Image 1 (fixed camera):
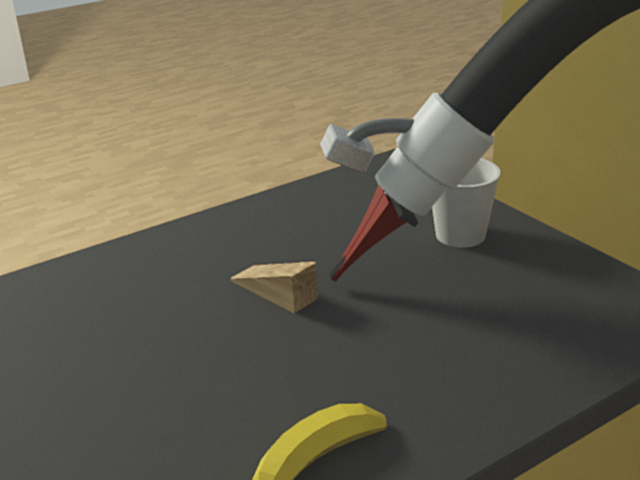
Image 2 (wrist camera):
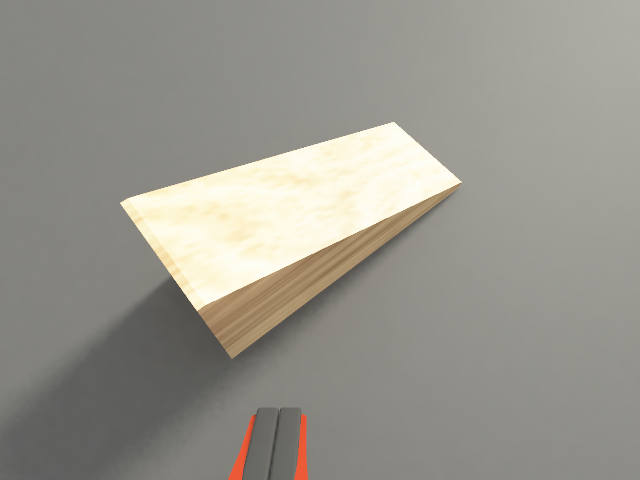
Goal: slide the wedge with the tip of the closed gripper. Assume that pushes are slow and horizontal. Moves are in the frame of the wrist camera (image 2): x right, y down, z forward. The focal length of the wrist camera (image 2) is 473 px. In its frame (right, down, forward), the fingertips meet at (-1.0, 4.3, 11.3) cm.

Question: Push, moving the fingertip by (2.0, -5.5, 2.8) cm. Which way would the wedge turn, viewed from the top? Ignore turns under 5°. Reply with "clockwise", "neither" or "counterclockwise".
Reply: counterclockwise

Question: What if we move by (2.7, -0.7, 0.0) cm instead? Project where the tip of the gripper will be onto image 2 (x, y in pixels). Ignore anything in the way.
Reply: (391, 389)

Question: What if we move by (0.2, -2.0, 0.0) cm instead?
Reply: (287, 335)
